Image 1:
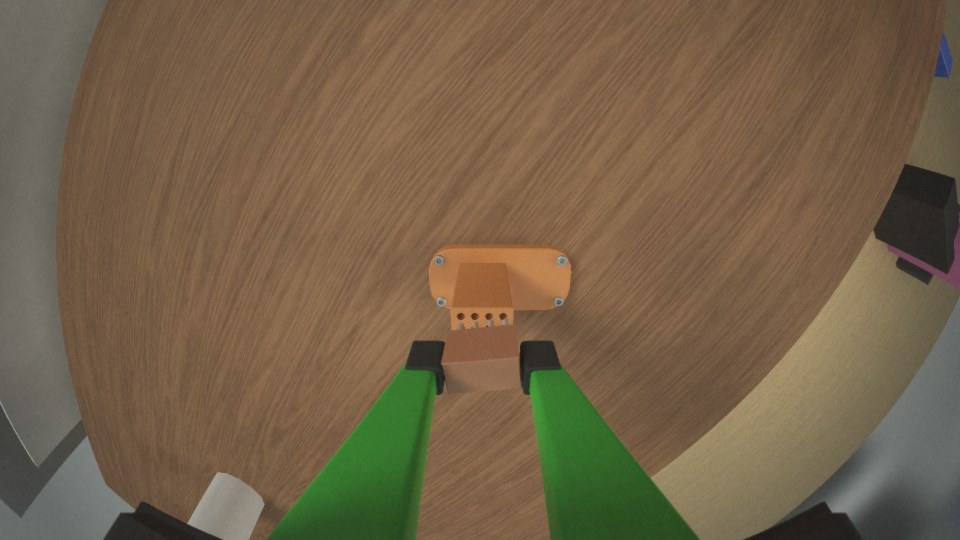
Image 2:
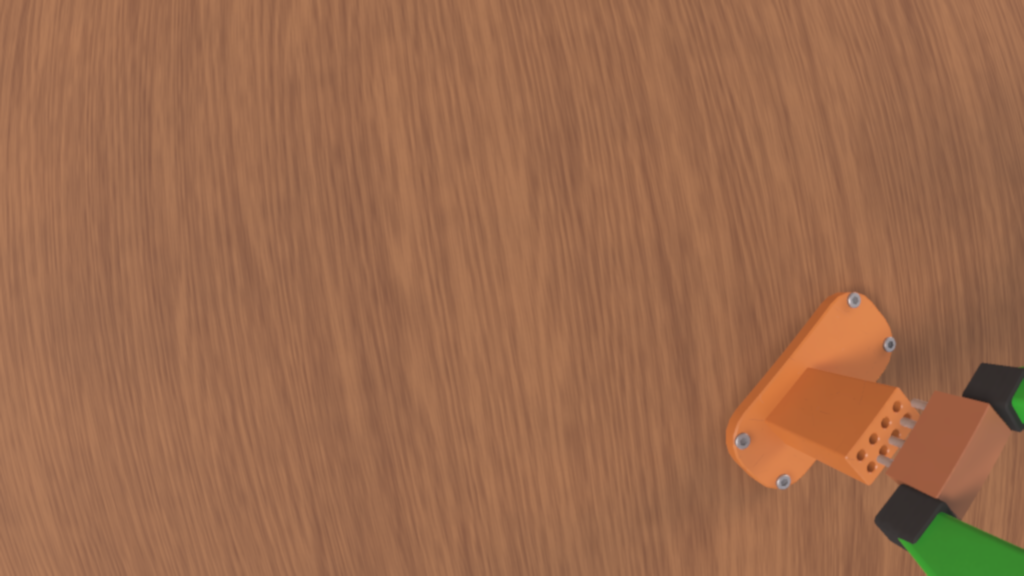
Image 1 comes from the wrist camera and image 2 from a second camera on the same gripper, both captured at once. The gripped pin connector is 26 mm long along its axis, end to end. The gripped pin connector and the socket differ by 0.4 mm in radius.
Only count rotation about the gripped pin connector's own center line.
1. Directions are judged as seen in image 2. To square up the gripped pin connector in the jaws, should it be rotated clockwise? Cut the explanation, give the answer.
Yes
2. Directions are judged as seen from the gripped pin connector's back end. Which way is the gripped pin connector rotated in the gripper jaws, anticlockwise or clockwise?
Anticlockwise
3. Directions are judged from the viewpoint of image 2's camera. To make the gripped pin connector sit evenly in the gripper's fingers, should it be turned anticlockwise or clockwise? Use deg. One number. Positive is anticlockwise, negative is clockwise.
-7.3
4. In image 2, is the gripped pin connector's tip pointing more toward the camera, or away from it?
Away
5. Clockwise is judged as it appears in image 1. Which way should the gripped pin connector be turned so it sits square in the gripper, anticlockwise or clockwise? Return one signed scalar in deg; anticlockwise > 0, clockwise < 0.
-7.3
